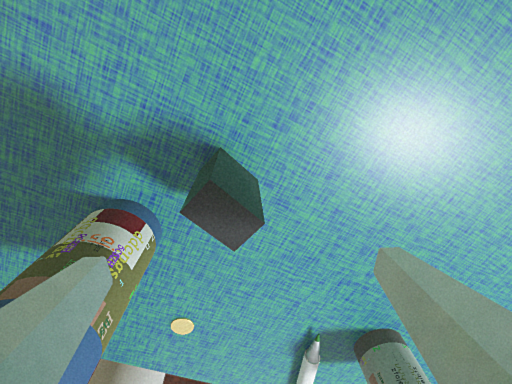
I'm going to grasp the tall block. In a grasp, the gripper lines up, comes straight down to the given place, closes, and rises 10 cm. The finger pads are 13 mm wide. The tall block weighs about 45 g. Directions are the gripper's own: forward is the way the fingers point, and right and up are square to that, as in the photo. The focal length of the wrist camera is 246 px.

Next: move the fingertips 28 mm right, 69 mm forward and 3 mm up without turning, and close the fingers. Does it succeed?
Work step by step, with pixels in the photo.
Open fingertips: [207, 187] and [367, 184]
Their height above the table: 21 mm
Way in: a finger hits the tall block at [184, 210].
Answer: No.
